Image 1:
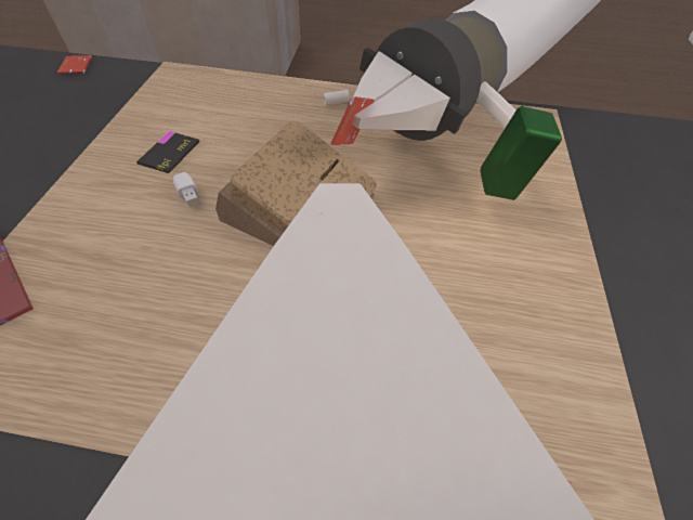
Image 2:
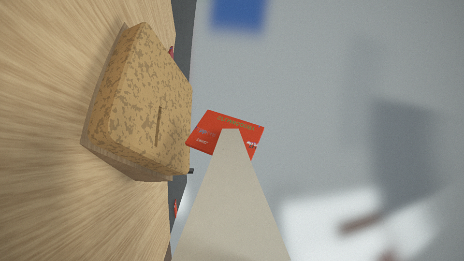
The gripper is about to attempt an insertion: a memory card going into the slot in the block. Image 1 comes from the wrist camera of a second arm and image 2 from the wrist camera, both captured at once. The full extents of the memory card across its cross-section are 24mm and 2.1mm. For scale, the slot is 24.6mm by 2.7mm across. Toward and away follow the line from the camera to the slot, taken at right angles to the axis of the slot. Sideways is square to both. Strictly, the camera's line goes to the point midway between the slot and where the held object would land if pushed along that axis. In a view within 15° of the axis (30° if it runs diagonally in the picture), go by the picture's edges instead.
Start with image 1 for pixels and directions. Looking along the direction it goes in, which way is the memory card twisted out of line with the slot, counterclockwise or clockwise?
It's twisted 18° clockwise out of line.

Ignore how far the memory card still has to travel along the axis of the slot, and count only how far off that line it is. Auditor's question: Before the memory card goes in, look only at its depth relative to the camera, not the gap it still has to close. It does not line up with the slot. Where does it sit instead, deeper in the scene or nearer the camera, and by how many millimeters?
Deeper in the scene, 3.7 mm

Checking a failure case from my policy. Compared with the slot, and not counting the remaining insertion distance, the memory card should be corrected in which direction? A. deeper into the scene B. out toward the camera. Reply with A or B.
B

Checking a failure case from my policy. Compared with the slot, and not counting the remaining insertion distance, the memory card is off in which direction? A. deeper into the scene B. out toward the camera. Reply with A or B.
A

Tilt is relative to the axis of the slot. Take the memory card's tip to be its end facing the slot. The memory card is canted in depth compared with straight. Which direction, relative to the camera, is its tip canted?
Toward the camera

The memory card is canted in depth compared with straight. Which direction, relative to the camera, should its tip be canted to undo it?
Away from the camera
